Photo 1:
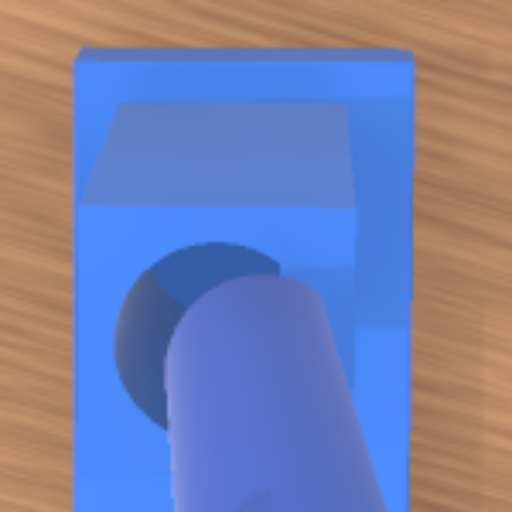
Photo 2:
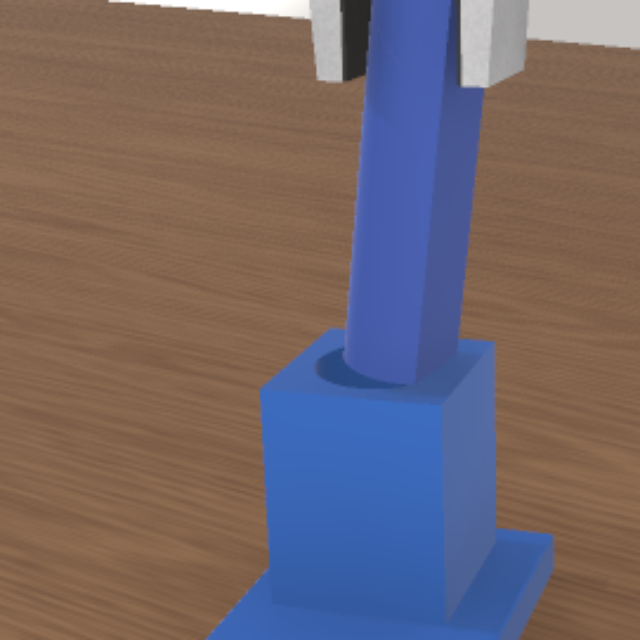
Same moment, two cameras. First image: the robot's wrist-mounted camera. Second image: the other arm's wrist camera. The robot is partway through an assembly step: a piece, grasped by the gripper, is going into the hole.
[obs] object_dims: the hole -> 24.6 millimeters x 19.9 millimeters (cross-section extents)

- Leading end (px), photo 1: [258, 364]
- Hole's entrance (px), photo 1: [216, 342]
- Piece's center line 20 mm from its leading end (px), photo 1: [275, 452]
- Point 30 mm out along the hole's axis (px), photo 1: [200, 479]
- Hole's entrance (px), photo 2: [382, 364]
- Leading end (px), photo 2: [405, 360]
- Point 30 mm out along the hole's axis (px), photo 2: [377, 204]
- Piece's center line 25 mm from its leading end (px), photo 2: [417, 228]
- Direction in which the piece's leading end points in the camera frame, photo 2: [-0.12, 0.95, 0.30]
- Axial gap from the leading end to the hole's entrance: 1.9 mm
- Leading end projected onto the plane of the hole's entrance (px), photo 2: [405, 369]
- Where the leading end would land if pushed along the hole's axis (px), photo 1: [258, 357]

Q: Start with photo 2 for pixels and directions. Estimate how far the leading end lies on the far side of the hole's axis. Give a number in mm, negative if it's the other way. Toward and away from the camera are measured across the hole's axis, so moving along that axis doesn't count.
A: -3.4

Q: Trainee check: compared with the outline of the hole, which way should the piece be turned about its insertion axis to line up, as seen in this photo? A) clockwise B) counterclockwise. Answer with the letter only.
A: B

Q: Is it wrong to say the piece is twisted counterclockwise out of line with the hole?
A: Yes

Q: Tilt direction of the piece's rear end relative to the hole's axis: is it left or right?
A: Right

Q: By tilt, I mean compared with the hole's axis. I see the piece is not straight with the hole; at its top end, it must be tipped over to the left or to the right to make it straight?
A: It must be tipped to the left.

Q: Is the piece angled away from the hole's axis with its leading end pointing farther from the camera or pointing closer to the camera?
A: Farther
